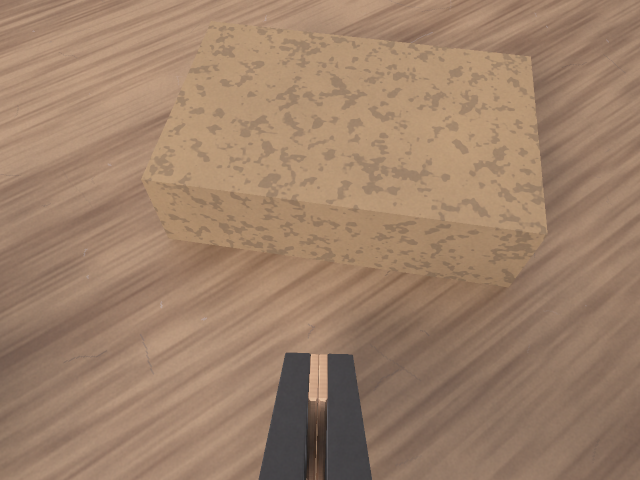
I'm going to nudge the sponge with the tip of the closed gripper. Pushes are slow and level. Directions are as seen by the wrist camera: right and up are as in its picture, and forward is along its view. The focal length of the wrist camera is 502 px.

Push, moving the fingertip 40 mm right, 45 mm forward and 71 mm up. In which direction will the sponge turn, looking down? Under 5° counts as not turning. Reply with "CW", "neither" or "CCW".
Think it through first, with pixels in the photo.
The push goes from (318, 392) to (441, 129).
In the photo, it goes mostly up.
The center of mass is at (351, 146).
The push's line passes right of the center of mass.
Pushing up, right of the center of mass, turns it counterclockwise.
Answer: CCW
